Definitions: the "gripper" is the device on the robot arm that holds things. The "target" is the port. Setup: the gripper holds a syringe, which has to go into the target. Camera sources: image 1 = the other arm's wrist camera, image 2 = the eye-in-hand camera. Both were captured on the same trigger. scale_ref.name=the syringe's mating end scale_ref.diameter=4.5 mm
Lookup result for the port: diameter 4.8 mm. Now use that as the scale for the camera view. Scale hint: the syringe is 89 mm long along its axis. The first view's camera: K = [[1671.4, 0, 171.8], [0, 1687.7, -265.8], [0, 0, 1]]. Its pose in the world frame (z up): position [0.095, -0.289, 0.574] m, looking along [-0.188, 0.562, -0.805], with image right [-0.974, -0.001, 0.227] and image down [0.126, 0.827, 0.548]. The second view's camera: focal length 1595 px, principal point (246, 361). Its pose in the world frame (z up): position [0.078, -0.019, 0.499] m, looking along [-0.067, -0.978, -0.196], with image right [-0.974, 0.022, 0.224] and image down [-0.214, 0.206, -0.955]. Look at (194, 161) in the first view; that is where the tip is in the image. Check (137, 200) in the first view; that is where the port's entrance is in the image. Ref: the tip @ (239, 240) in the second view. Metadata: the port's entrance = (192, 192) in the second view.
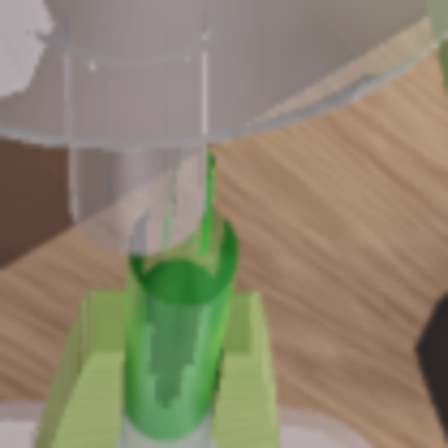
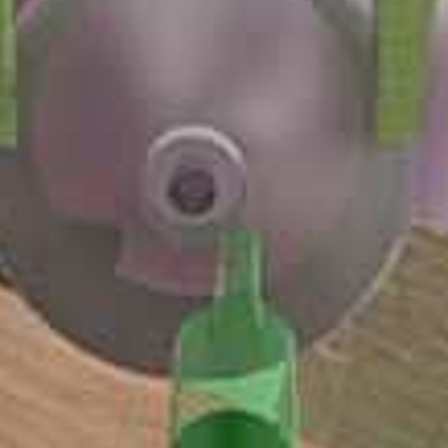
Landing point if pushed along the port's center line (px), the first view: (194, 155)
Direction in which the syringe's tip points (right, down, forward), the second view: [0.01, -0.52, 0.85]
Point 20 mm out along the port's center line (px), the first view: (140, 352)
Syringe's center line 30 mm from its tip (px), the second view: (233, 402)
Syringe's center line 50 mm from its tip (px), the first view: (172, 338)
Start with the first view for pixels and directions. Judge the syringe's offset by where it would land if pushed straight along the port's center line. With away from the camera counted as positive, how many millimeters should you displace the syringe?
-4.8 mm
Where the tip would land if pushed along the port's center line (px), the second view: (239, 239)
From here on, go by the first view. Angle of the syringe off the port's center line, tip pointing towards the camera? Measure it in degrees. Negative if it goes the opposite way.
20
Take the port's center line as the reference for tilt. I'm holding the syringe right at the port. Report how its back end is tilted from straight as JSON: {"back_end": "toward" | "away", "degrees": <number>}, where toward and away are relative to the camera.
{"back_end": "away", "degrees": 20}
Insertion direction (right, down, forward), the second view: [-0.02, -0.20, 0.98]
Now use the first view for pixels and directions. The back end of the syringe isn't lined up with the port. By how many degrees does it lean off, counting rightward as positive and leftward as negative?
-2°
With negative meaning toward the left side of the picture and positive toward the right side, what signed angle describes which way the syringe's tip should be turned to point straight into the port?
-2°
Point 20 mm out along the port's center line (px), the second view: (190, 213)
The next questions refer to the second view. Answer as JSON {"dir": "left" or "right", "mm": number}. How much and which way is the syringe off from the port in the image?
{"dir": "right", "mm": 4.8}
